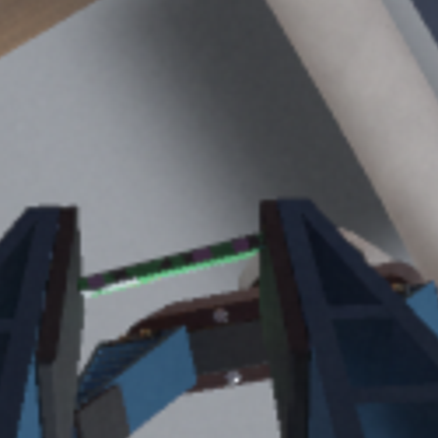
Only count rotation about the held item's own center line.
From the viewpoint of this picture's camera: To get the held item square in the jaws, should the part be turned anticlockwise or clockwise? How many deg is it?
clockwise, 12 degrees

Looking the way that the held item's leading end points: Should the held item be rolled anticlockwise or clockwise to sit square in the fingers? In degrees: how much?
clockwise, 12 degrees

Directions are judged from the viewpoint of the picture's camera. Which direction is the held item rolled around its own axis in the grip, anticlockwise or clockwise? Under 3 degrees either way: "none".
anticlockwise
